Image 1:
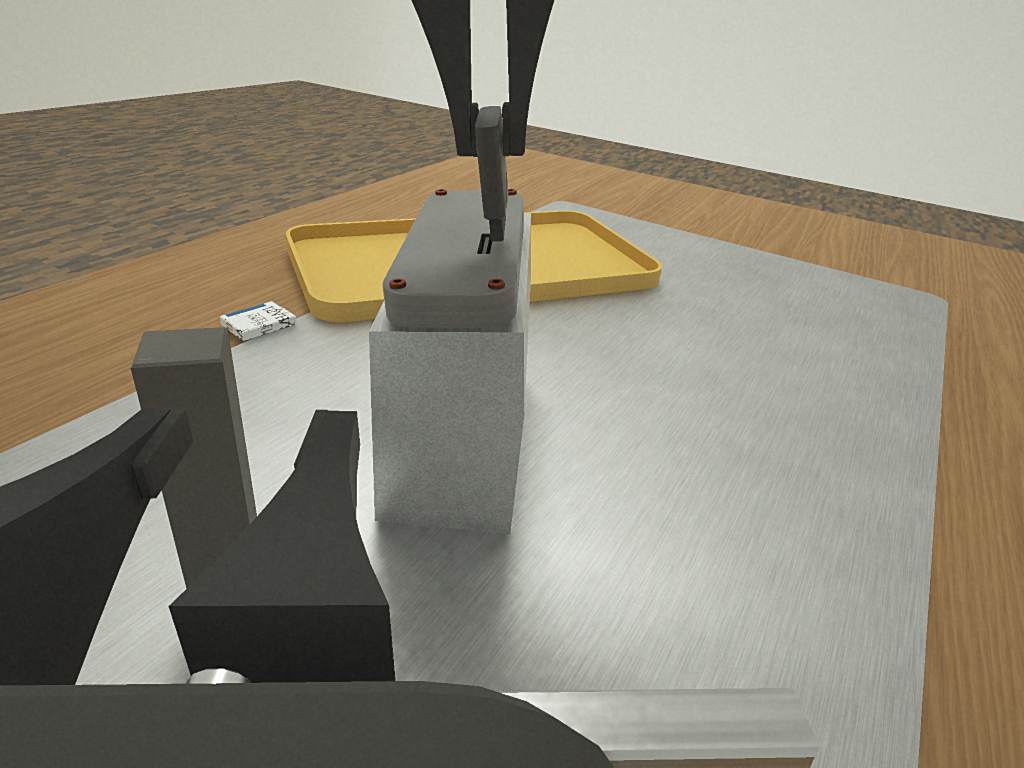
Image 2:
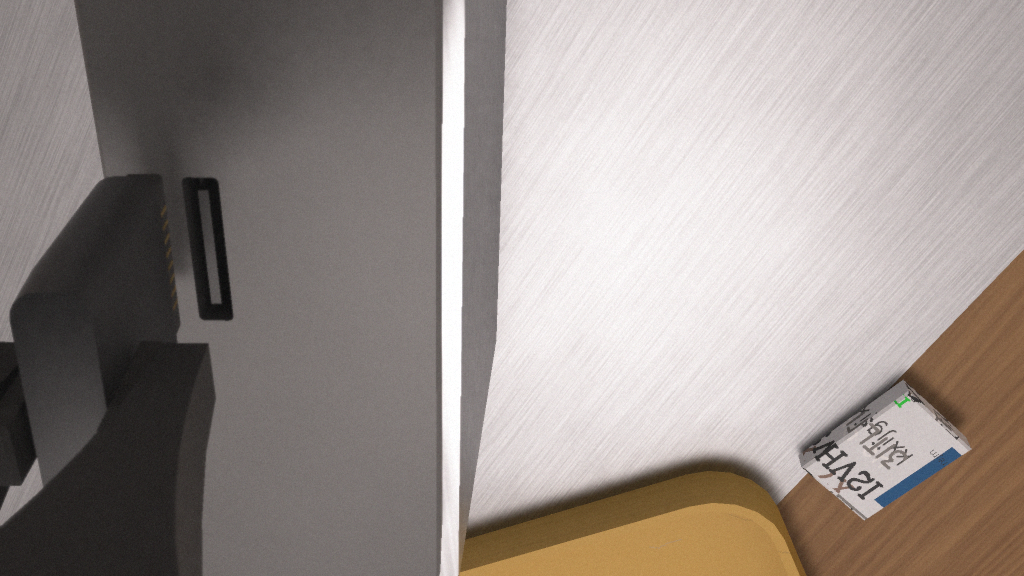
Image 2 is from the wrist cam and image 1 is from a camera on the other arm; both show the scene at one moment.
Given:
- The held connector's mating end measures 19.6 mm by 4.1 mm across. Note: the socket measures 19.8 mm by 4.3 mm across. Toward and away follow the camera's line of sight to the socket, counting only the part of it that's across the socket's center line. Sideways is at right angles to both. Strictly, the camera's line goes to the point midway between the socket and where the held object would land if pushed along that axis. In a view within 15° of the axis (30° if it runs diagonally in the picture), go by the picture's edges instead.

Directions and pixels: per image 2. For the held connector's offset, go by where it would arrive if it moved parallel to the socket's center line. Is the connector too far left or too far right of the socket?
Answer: left

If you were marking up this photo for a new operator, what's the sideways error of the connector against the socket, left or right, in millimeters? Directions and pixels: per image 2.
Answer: Left, 5 mm

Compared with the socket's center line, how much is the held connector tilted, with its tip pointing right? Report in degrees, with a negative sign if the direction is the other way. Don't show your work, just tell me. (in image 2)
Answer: -1

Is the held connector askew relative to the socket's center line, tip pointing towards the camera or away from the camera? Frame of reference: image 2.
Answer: away

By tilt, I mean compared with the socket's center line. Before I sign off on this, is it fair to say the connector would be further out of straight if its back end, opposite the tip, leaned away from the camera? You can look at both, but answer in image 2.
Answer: No
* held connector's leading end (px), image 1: (498, 229)
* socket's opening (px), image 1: (485, 243)
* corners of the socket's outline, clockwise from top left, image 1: (481, 233), (494, 233), (490, 254), (476, 254)
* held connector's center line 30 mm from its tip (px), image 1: (490, 135)
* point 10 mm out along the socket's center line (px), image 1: (484, 214)
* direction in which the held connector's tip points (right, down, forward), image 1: [0.08, 0.81, 0.58]
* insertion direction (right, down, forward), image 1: [0.02, 0.85, 0.52]
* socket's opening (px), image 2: (208, 251)
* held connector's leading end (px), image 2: (154, 252)
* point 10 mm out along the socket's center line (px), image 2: (189, 292)
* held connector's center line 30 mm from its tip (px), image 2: (85, 384)
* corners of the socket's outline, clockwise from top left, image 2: (181, 177), (218, 177), (234, 320), (199, 320)
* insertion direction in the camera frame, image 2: [-0.03, -0.50, 0.87]
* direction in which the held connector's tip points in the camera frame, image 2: [-0.09, -0.43, 0.90]
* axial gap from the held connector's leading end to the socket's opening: 6 mm
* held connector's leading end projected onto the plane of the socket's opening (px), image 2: (166, 230)
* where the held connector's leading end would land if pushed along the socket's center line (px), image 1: (499, 246)
